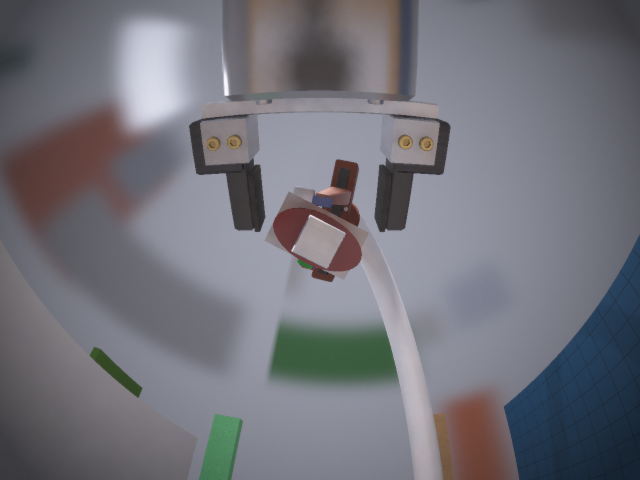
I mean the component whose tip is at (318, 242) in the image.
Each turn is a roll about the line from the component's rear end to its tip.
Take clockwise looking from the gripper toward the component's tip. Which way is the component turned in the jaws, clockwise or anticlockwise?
anticlockwise
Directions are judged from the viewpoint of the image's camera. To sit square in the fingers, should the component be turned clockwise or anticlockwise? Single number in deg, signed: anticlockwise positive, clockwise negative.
15.7
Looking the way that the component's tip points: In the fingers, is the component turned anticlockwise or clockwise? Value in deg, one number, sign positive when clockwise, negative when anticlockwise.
-15.7
